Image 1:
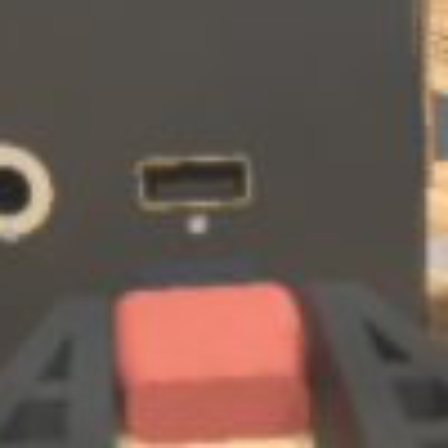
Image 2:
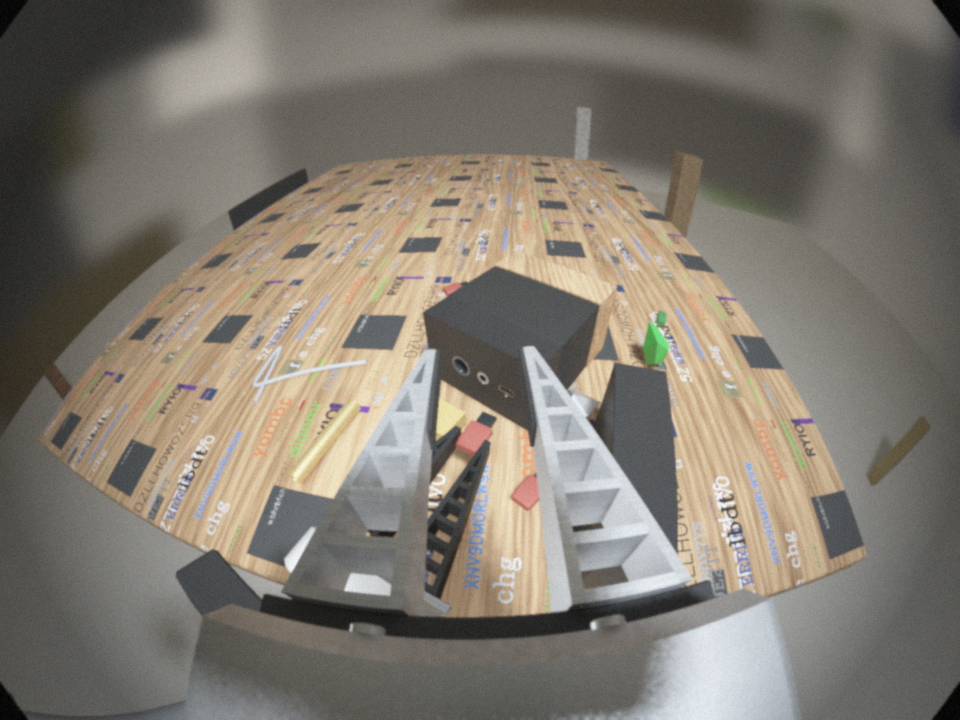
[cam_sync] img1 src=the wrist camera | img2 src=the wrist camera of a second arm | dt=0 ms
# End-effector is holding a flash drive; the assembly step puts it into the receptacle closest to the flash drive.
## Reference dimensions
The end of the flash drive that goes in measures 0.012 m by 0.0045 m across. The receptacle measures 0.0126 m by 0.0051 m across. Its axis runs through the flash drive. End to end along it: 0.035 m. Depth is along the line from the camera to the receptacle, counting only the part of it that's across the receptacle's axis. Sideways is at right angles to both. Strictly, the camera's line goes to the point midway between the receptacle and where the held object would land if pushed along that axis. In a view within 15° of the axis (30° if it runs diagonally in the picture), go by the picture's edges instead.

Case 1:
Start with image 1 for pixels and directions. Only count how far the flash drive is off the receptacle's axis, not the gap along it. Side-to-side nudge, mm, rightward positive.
-4 mm
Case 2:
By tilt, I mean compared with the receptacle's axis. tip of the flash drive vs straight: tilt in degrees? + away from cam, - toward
+4°
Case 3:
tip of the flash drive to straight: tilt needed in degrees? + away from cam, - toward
-4°
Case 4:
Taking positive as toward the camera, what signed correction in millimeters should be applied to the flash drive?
+2 mm
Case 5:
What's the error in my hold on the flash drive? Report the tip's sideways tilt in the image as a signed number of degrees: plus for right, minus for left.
-9°
